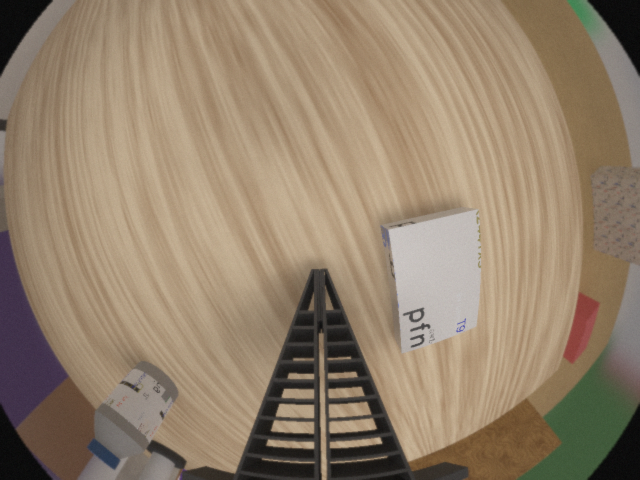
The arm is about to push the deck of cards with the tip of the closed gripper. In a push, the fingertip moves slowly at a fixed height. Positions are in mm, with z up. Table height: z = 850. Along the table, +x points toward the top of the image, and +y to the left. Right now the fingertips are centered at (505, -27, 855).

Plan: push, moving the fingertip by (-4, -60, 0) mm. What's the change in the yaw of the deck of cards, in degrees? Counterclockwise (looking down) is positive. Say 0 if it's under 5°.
0
